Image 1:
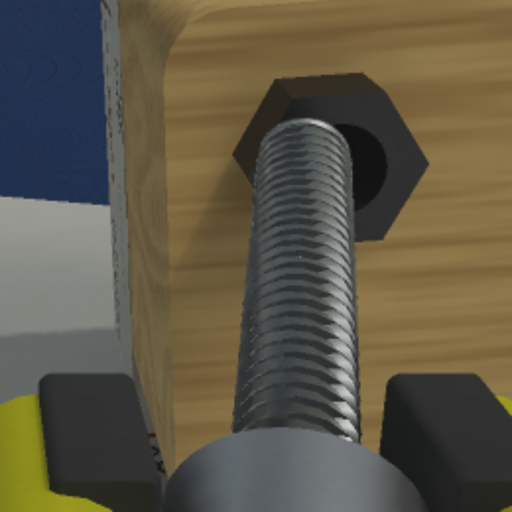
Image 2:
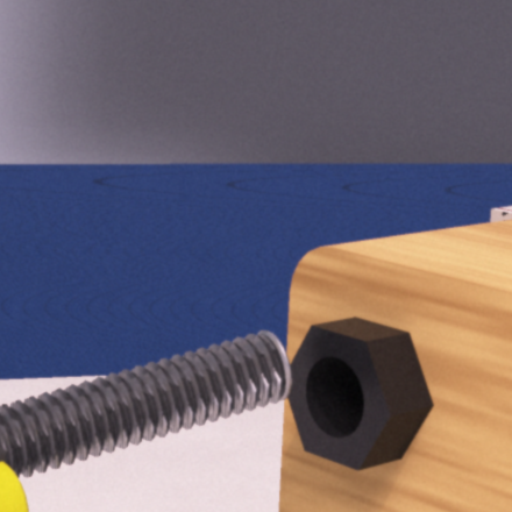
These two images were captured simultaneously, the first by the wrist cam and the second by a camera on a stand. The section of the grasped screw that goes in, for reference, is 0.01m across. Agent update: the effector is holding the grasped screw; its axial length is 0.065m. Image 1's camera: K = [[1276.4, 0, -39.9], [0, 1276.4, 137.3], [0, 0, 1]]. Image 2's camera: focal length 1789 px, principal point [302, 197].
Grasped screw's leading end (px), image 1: [303, 155]
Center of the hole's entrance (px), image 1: [338, 170]
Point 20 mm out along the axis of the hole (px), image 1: [395, 235]
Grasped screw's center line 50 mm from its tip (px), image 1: [294, 477]
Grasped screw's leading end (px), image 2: [275, 365]
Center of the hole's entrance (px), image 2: [334, 397]
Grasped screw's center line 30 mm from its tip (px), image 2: [68, 425]
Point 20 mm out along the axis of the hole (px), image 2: [223, 422]
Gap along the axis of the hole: 6.0 mm
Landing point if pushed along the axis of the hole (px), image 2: [307, 358]
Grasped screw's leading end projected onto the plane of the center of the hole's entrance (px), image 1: [290, 139]
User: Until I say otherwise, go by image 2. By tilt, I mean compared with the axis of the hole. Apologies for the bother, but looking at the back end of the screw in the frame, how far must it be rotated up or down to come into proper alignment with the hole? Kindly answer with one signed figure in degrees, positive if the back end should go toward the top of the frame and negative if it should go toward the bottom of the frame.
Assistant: +4°
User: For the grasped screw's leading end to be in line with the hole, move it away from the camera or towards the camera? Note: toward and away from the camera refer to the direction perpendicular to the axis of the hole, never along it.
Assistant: Towards
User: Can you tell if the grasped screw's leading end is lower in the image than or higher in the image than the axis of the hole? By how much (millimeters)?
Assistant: Higher, 5.9 mm
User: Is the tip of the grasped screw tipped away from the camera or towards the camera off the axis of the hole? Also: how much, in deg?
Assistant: Towards, 18 degrees
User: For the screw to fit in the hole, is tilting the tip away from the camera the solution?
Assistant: Yes
